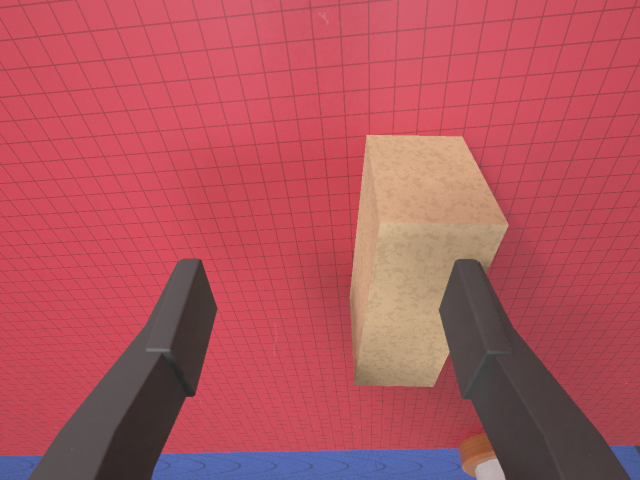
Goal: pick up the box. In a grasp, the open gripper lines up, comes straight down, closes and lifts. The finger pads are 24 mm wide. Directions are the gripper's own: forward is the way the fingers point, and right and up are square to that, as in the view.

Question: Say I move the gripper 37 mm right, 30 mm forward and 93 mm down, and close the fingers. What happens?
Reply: It's held firmly, and lifts cleanly.

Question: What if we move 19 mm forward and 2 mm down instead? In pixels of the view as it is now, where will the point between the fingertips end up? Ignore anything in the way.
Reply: (327, 251)

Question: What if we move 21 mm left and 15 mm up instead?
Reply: (258, 253)

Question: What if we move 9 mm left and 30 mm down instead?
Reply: (304, 335)

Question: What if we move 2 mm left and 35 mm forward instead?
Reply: (321, 218)

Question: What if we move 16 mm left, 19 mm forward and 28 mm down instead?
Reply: (290, 294)

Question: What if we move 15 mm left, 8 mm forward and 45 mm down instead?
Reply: (293, 337)

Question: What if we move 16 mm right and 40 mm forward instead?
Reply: (366, 210)
